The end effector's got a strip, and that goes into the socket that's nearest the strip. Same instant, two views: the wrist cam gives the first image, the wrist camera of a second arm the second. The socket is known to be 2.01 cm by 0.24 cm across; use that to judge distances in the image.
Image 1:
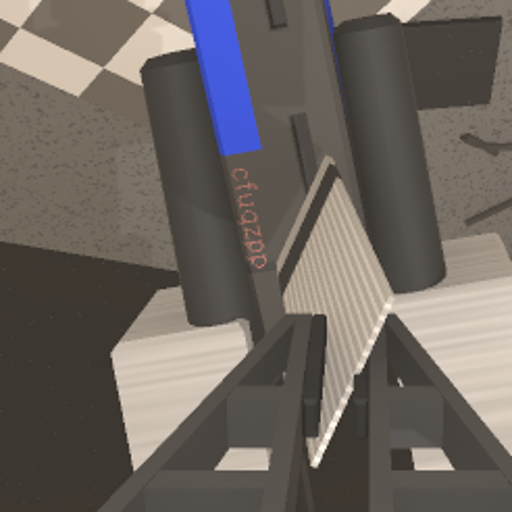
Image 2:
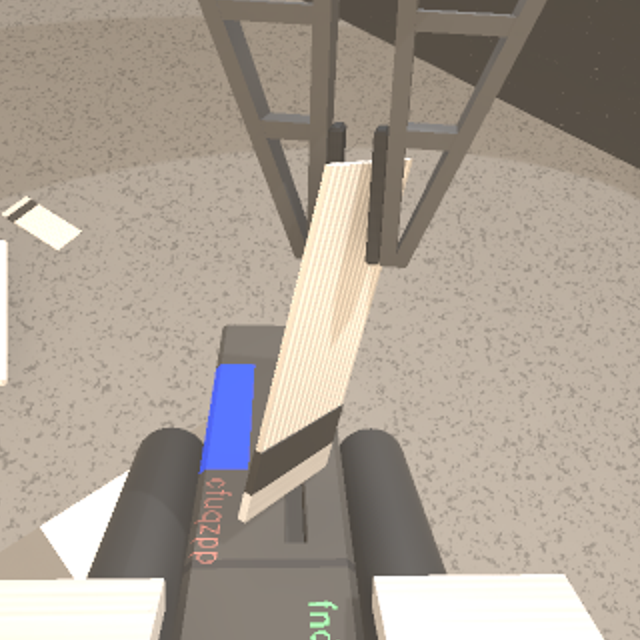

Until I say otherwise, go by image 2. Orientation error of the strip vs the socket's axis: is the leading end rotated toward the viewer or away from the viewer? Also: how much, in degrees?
0.7° toward
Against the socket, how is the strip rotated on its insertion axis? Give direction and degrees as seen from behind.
Clockwise 35.5°
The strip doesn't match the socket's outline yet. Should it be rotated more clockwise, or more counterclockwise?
It should be rotated more counterclockwise.
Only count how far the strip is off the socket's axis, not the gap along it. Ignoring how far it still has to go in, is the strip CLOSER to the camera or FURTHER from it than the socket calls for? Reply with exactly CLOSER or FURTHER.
CLOSER
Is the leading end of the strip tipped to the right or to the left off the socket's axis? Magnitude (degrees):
11.4° left
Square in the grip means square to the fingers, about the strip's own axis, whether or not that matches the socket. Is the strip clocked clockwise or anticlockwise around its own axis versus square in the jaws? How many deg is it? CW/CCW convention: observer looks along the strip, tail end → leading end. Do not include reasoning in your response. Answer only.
24.8° clockwise
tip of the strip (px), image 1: [304, 210]
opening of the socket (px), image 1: [309, 175]
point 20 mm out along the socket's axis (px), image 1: [297, 234]
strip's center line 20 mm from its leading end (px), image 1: [321, 270]
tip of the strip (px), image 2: [285, 490]
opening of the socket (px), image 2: [294, 492]
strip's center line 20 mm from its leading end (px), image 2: [321, 355]
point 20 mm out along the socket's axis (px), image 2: [298, 362]
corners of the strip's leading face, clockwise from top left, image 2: [237, 518], [319, 462], [325, 465], [244, 523]
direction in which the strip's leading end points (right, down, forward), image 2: [-0.25, 0.89, 0.39]
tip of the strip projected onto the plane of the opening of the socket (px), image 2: [284, 511]
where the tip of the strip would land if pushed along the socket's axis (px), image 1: [305, 201]
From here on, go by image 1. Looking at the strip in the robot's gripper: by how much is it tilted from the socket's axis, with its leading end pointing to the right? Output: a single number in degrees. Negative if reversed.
-10.4
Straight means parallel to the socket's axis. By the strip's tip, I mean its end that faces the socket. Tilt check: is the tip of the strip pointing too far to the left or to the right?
left
